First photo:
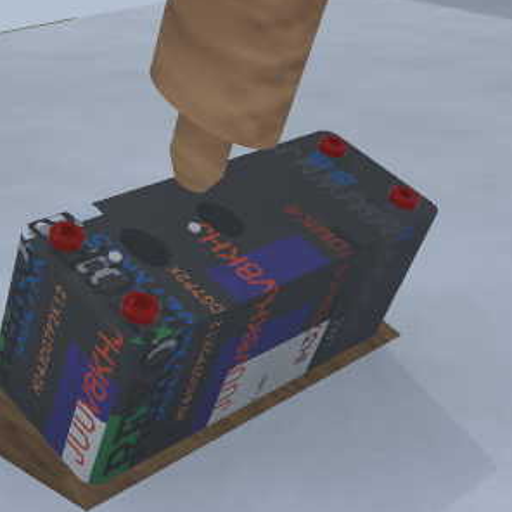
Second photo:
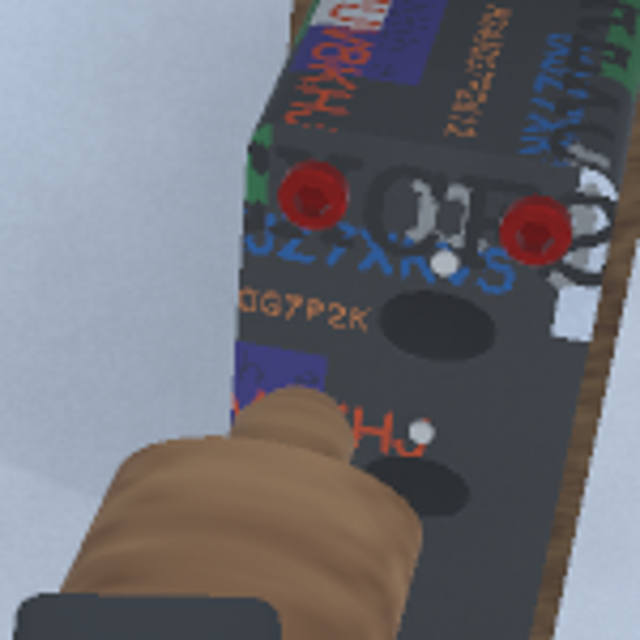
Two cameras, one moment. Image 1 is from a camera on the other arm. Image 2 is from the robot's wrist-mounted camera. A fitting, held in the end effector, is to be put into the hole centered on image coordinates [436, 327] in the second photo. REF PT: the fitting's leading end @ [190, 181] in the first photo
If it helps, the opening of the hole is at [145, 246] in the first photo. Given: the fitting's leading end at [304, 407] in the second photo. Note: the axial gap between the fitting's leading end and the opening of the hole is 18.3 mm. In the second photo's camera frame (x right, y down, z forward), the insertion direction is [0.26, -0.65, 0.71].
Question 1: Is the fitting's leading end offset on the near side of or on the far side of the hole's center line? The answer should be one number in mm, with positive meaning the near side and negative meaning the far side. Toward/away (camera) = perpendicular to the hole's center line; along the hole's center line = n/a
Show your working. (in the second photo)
The second photo: tip at [304, 407], hole at [436, 327]
The first photo: tip at [190, 181], hole at [145, 246]
Let g be the gap along the axis, d the offset away from the second photo's camera, and s the offset to the right in the second photo
s ≈ -7.6 mm
In the second photo it looks 7.9 mm out along the axis: 0.58 g + 0.82 d + 0.03 s = 7.9
In the first photo it looks 3.1 mm across the axis (right is positive): 0.73 d - 0.68 s = 3.1
Solving: g = 18.0 mm, d = -2.8 mm
Final answer: 2.8
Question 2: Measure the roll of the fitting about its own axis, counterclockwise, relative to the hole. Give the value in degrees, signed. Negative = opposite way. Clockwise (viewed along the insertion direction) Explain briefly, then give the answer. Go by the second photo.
Across its tip, its midline runs from [267, 401] to [340, 414]
Matched to the hole, that would run from [267, 401] to [340, 414]
So it's rolled about 0°
Final answer: 0
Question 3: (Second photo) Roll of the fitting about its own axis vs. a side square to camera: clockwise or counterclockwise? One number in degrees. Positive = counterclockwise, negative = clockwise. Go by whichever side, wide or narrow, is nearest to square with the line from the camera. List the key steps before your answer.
Across its tip, its midline runs from [267, 401] to [340, 414]
Square to the camera, that would run from [269, 395] to [338, 420]
So it's rolled about 12° counterclockwise
Final answer: 12
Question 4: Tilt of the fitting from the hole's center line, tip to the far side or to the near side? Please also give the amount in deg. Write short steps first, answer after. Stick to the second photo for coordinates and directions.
Tip at [304, 407]
10 mm back along its center line: [274, 488]
If it were straight, that would be at [274, 493]
The difference has a component of 5.4 px to the near side
At about 11.11 px/mm, that's 5.4 / 11.11 = 0.5 mm
Its back end leans asin(0.5 / 10) = 3° that way, so its tip points to the far side
Final answer: Far side, 3°
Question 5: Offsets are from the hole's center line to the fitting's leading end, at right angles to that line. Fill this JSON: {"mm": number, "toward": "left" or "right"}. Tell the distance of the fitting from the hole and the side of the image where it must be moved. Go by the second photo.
{"mm": 7.6, "toward": "right"}
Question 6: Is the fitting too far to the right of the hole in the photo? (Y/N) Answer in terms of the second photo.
N
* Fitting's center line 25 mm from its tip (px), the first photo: [238, 15]
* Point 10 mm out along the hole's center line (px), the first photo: [162, 193]
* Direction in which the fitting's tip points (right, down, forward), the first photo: [-0.19, 0.77, 0.61]
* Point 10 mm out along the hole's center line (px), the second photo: [414, 401]
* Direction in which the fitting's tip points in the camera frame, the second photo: [0.26, -0.61, 0.75]
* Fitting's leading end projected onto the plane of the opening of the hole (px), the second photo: [351, 270]
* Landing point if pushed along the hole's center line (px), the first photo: [157, 282]
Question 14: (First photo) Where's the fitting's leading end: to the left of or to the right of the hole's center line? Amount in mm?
Right, 3.2 mm
